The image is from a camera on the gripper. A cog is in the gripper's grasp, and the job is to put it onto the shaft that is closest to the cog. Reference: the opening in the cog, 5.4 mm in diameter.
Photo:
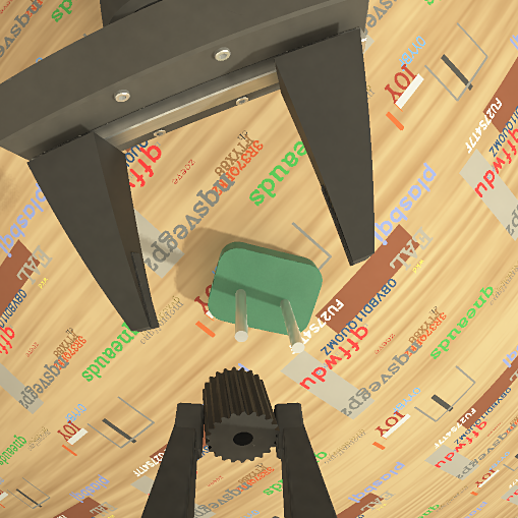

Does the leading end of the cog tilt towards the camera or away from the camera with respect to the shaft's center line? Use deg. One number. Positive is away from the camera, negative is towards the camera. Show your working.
Leading end at (233, 392)
20 mm back along its center line: (241, 431)
If it were straight, that would be at (232, 432)
The difference has a component of 0.4 px towards the camera
At about 2.52 px/mm, that's 0.4 / 2.52 = 0.2 mm
Its tail end leans asin(0.2 / 20) = 1° that way, so its leading end points away from the camera
Answer: 1
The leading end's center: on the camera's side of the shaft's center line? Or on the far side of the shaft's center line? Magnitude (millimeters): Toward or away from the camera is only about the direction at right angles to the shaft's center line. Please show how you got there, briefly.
Leading end at (233, 392), shaft at (241, 336)
Gap along the axis ≈ 31.4 mm
Pushed straight on, it lands at (234, 346)
Its miss has a component of 10.2 px away from the camera
Scale that way ≈ 2.19 px/mm
Offset = 10.2 / 2.19 = 4.7 mm
Answer: 4.7 mm to the far side
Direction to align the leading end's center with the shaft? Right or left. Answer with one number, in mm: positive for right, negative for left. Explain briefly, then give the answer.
Leading end at (233, 392), shaft at (241, 336)
Gap along the axis ≈ 31.4 mm
Pushed straight on, it lands at (234, 346)
Its miss has a component of 6.5 px left
Scale that way ≈ 2.58 px/mm
Offset = 6.5 / 2.58 = 2.5 mm
Answer: 2.5
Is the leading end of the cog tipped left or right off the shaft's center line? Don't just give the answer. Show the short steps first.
Leading end at (233, 392)
20 mm back along its center line: (241, 431)
If it were straight, that would be at (232, 432)
The difference has a component of 8.7 px right
At about 3.7 px/mm, that's 8.7 / 3.7 = 2.4 mm
Its tail end leans asin(2.4 / 20) = 7° that way, so its leading end points left
Answer: Left
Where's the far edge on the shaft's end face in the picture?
(241, 342)
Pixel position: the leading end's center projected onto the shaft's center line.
(241, 380)
